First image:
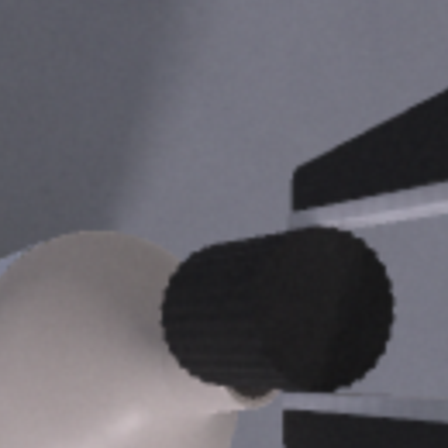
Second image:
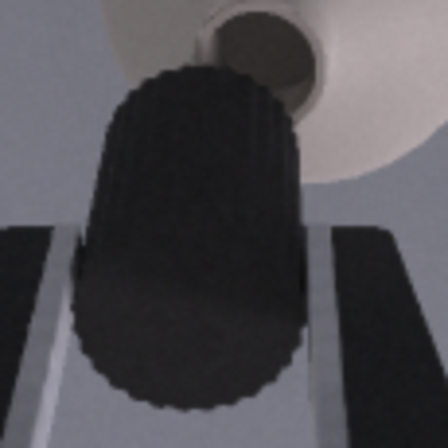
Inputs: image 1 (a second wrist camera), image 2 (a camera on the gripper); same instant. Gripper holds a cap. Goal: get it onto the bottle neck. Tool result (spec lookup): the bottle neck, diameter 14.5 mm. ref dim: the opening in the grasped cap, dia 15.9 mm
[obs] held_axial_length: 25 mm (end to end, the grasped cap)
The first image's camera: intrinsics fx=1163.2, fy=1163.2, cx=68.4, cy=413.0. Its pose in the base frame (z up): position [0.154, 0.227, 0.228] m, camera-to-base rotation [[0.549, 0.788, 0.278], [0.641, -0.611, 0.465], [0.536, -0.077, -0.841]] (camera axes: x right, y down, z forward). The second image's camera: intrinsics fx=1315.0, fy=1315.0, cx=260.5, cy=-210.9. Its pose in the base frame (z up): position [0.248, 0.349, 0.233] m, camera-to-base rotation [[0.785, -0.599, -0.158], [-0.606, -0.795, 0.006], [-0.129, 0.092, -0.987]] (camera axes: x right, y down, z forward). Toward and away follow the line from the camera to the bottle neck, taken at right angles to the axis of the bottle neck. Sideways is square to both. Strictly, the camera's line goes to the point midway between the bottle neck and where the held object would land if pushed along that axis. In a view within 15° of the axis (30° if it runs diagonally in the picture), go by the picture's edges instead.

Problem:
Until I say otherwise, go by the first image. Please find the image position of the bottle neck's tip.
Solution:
(251, 358)
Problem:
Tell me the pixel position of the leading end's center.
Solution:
(224, 315)
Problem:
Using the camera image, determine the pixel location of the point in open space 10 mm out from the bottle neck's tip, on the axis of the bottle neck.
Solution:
(299, 349)
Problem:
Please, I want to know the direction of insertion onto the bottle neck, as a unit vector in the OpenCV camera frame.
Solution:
[-0.54, 0.08, 0.84]
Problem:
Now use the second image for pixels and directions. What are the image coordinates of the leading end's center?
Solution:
(201, 151)
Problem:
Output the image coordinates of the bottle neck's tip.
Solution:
(258, 67)
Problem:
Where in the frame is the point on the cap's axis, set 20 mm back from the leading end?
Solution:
(192, 277)
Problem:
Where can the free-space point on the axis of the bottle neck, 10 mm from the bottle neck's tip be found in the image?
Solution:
(245, 99)
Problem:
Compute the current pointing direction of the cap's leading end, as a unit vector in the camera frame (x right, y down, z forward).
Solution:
[0.00, -0.29, 0.96]
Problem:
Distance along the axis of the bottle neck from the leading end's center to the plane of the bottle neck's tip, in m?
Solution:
0.004 m
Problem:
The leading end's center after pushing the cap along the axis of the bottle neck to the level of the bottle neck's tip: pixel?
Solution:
(208, 138)
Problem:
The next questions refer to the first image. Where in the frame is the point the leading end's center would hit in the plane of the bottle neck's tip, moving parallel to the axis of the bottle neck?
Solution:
(207, 319)
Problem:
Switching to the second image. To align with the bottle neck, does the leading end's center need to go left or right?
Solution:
right
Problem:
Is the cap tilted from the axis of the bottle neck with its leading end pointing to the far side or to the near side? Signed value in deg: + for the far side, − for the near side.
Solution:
-8
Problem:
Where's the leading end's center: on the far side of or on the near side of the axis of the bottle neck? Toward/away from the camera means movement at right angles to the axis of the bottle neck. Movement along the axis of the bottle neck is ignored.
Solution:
far side
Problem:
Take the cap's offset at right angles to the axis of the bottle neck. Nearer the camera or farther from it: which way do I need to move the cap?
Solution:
Nearer the camera.
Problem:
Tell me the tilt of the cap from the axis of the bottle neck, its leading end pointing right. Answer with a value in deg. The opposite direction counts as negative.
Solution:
-11
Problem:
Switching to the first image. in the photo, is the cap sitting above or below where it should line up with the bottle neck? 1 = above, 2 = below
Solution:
1
